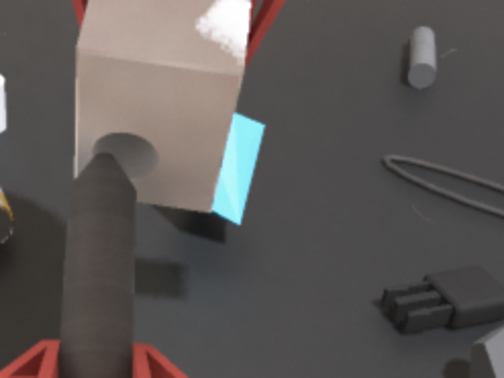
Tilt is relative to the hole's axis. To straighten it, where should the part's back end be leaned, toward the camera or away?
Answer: It should be leaned toward the camera.
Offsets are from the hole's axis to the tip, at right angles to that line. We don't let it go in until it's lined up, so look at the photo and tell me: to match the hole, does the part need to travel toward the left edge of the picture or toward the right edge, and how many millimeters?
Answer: Toward the right edge, 4.3 mm
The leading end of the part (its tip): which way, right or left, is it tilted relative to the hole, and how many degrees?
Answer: Left, 7.6°
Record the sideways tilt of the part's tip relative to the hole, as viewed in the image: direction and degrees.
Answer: Left, 7.6°
